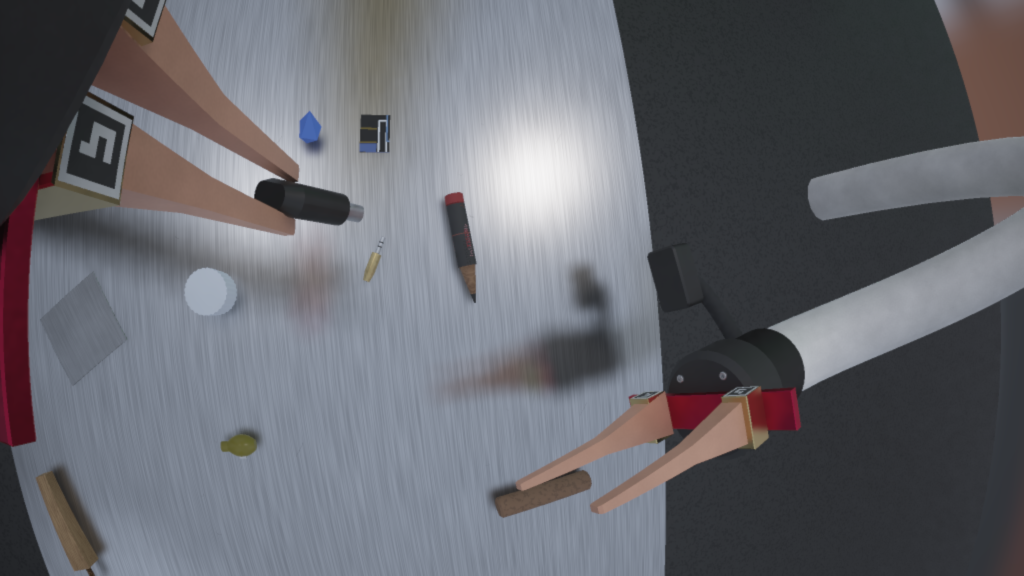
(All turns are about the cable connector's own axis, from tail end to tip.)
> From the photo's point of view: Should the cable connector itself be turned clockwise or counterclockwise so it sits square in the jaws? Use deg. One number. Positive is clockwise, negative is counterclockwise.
-18
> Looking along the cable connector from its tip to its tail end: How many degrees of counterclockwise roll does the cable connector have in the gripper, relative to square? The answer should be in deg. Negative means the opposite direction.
18
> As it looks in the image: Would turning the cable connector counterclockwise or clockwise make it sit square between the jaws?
Counterclockwise
